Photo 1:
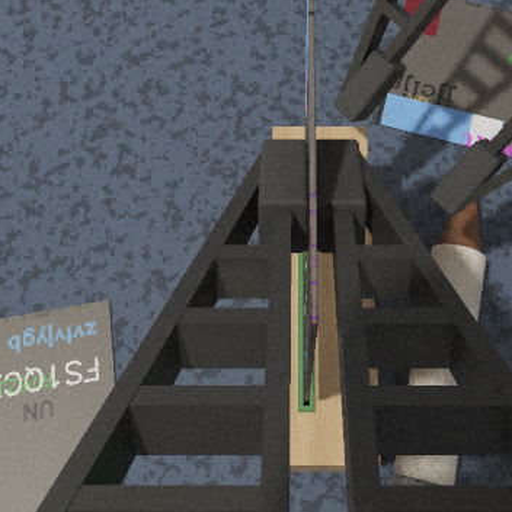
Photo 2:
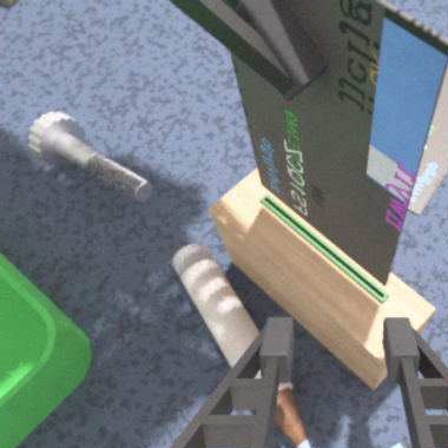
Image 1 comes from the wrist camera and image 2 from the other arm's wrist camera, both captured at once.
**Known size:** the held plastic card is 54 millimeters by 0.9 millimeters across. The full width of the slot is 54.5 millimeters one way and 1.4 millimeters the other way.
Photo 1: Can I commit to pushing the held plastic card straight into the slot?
Yes. It's lined up and straight, so guide it straight in.
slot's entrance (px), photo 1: (305, 284)
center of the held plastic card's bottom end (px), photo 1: (306, 275)
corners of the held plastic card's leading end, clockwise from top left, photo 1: (303, 171), (307, 171), (309, 393), (304, 393)
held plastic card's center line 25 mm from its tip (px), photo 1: (307, 245)
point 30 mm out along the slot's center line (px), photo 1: (307, 250)
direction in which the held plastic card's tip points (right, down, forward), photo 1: [0.00, 0.46, 0.89]
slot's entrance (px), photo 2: (321, 245)
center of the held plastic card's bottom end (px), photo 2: (321, 232)
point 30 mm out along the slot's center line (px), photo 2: (319, 194)
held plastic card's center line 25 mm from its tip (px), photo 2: (319, 187)
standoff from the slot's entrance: 8.4 mm
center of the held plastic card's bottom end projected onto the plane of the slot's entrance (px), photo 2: (321, 245)
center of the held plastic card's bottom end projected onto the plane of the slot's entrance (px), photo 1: (305, 284)
